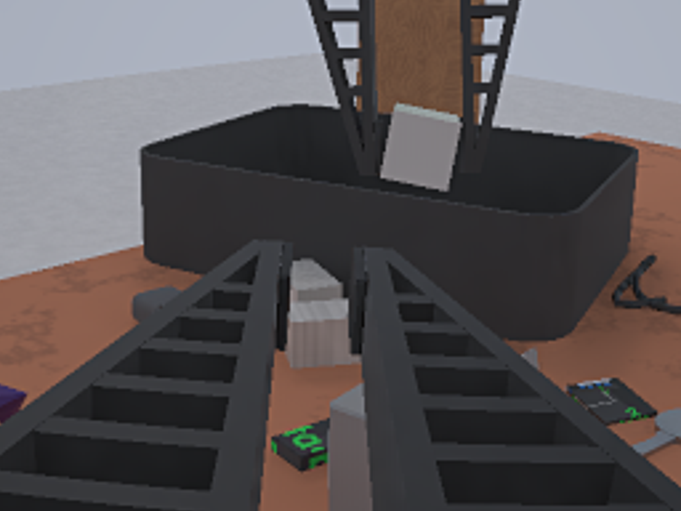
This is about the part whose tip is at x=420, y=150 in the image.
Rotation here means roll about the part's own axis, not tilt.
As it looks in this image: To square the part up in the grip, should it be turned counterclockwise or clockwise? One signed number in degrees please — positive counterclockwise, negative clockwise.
13
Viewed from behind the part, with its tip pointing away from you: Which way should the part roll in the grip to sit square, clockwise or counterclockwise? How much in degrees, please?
13 degrees clockwise
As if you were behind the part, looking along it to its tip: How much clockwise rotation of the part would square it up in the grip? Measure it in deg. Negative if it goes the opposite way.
13
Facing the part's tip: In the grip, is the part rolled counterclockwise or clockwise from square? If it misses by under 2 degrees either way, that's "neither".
clockwise
